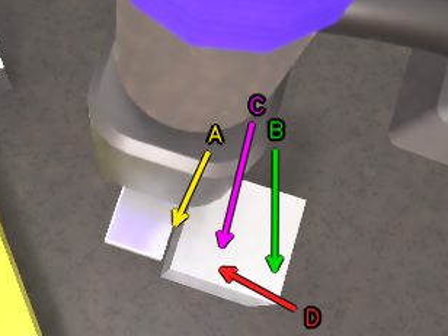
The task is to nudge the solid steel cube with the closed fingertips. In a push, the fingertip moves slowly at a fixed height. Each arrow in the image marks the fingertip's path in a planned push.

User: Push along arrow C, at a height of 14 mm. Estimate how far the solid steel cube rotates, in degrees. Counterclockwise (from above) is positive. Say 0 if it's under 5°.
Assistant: 0
